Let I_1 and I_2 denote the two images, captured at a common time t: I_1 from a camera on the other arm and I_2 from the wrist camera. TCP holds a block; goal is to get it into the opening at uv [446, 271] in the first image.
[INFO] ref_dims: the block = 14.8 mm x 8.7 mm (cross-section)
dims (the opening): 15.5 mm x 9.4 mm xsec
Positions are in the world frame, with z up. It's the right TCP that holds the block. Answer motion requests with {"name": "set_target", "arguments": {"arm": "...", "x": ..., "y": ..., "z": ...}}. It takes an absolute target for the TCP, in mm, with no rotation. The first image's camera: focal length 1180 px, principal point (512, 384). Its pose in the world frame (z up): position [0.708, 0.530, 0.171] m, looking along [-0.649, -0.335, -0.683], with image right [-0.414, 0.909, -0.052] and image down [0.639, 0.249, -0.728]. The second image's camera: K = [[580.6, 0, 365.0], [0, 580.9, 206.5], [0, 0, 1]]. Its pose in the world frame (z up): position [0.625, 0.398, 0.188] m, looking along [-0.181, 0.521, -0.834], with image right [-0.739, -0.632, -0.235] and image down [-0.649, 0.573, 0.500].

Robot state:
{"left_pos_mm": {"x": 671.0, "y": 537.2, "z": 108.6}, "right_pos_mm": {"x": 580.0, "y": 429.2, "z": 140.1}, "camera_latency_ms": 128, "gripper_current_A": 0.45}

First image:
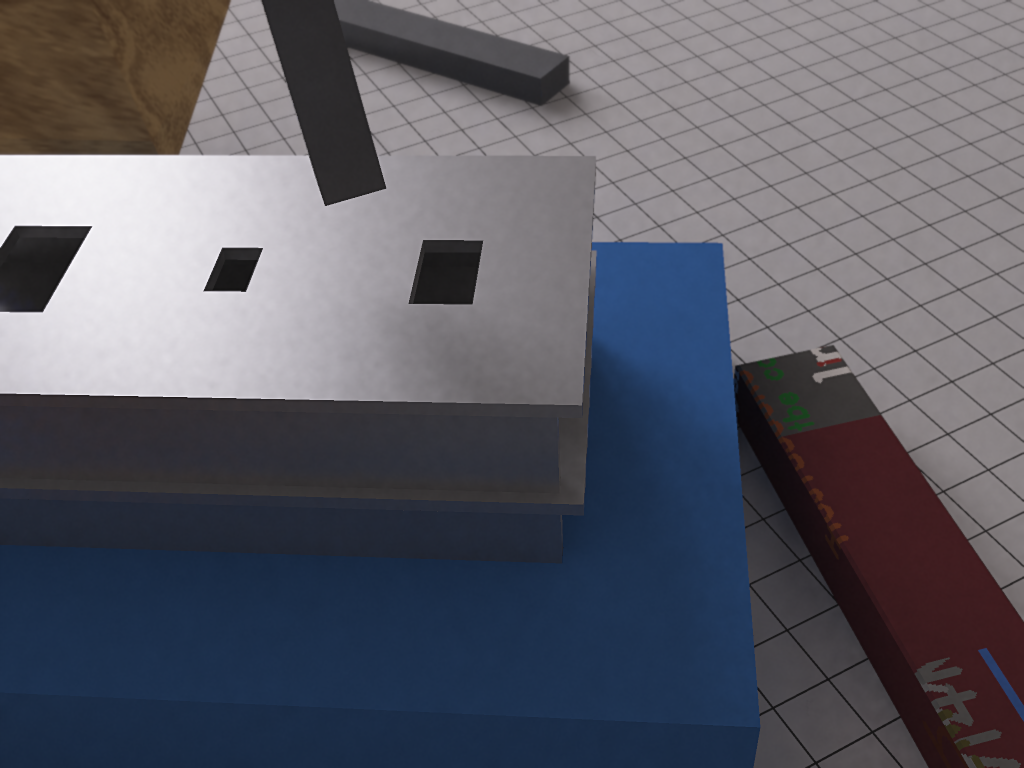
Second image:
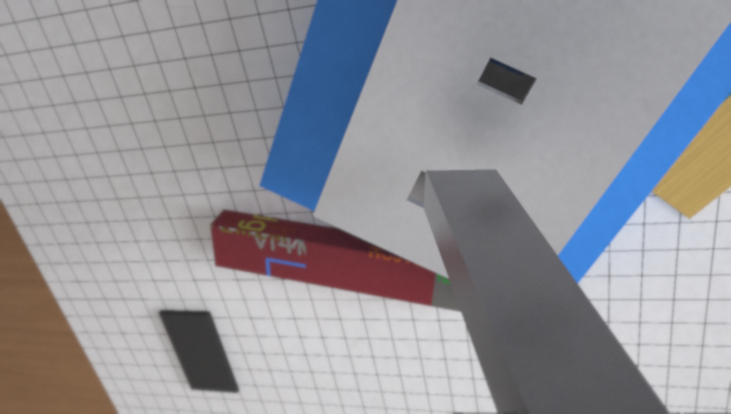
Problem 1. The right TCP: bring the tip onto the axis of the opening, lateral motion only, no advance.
{"name": "set_target", "arguments": {"arm": "right", "x": 576.0, "y": 441.1, "z": 140.1}}
